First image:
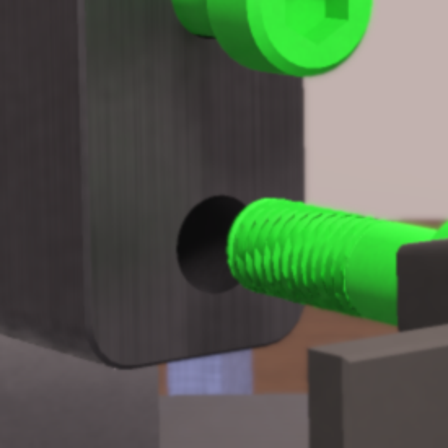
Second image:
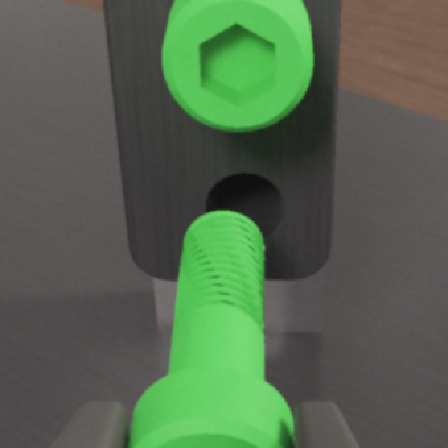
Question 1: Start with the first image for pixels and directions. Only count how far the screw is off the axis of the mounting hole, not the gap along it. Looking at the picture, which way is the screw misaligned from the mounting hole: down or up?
Up
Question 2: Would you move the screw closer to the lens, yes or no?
No
